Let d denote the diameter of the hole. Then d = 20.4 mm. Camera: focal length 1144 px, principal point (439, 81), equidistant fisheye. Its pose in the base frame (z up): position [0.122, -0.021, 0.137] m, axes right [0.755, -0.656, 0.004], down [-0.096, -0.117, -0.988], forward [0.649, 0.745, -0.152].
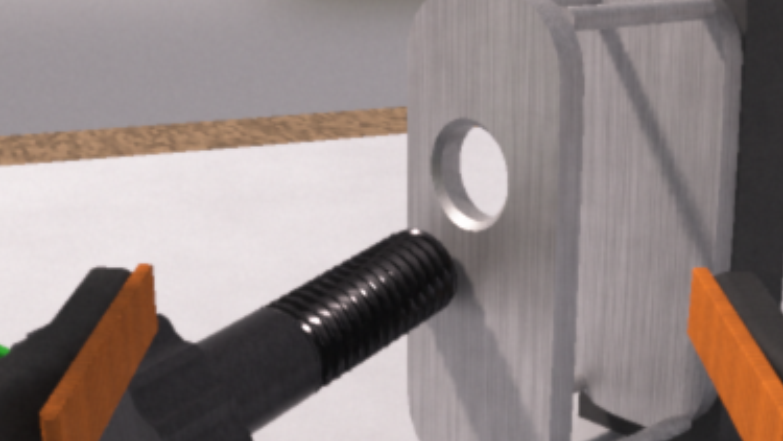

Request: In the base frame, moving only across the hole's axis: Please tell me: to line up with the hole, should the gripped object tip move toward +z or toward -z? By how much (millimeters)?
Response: +z, 22.6 mm

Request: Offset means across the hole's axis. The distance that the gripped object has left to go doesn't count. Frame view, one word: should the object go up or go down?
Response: up

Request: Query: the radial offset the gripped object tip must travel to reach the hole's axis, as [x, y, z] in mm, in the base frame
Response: [0.0, -10.9, 22.6]

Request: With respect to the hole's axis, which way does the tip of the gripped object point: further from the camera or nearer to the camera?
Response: further

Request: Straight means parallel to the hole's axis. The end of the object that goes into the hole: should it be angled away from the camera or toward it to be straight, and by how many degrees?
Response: Toward the camera, 11°

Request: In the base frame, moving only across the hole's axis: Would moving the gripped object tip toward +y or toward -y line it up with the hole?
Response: -y

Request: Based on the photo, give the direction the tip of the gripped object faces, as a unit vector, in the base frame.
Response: [0.96, 0.24, 0.11]

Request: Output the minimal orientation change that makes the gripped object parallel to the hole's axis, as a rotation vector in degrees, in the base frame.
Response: [0, 7, -14]

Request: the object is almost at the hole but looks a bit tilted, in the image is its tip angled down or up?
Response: its tip is angled up.

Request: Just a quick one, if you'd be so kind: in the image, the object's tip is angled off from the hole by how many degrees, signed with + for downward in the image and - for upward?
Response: -11°

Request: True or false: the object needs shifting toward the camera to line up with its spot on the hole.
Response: True

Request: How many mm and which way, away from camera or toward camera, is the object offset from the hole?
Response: 18.2 mm away from the camera.

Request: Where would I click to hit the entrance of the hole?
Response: (468, 174)

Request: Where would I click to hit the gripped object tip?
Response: (422, 269)

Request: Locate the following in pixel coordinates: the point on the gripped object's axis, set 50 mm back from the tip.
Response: (266, 363)

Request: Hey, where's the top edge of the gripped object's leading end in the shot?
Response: (407, 230)

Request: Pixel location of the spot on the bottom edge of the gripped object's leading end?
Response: (436, 307)

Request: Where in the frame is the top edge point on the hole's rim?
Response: (456, 127)

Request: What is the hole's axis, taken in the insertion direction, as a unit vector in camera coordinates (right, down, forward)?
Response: [0.75, -0.10, 0.65]

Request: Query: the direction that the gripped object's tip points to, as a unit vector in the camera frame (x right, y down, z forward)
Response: [0.57, -0.23, 0.79]

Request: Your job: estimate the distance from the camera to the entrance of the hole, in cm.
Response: 23.8 cm

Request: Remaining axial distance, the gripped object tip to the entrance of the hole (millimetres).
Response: 3.3 mm

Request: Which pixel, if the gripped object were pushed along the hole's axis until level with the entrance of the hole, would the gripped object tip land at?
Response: (433, 266)

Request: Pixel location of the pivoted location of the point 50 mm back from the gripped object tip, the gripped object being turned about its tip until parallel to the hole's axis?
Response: (223, 318)
